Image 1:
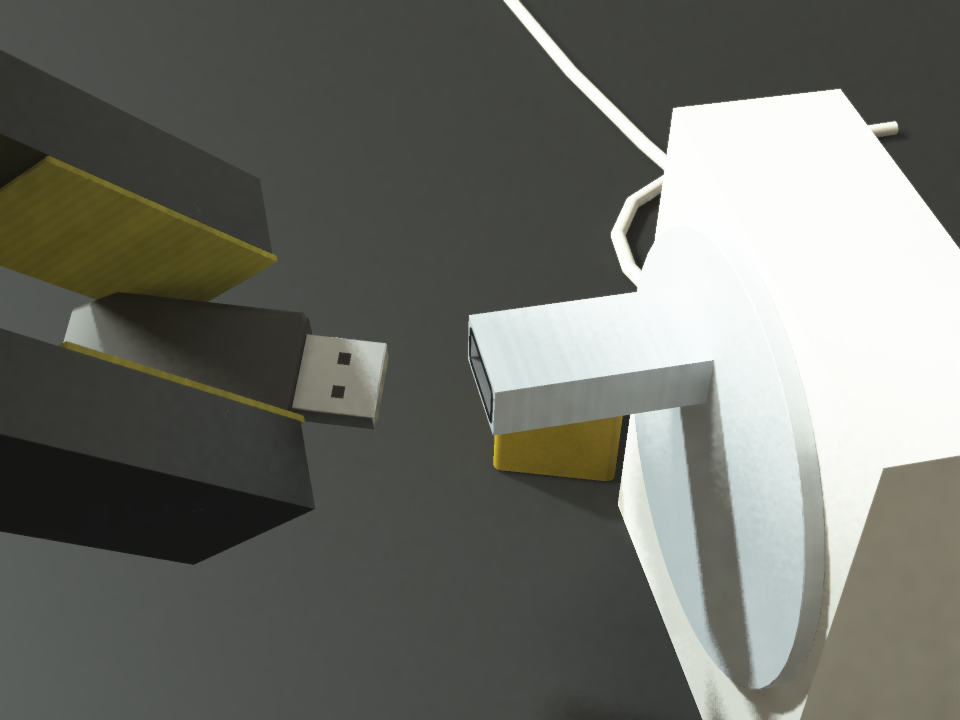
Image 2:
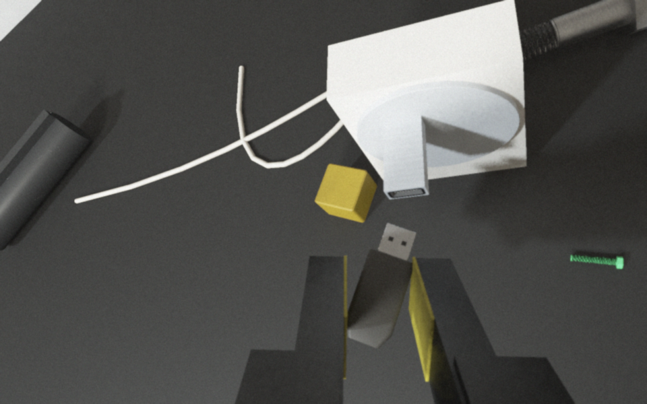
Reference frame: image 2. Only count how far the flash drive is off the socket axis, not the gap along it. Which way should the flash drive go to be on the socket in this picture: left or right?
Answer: right

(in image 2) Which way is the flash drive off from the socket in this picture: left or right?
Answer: left

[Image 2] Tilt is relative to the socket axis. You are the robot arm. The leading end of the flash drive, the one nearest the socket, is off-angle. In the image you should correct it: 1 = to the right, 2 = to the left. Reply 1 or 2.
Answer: 2

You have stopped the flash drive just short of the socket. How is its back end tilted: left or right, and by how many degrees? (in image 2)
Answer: Left, 20°

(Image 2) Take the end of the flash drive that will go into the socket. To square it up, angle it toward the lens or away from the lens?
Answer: Away from the lens

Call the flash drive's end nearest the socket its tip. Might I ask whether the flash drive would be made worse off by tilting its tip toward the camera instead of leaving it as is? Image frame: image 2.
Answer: Yes

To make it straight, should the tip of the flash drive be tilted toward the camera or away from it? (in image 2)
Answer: The tip should be tilted 4° away from the camera.

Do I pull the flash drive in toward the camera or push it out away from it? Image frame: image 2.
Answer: Pull it in toward the camera, 3.3 mm.

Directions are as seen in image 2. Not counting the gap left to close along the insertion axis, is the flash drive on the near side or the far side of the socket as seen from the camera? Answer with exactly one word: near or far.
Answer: far

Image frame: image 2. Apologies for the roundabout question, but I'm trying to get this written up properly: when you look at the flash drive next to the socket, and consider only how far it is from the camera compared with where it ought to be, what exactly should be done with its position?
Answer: Move it closer to the camera
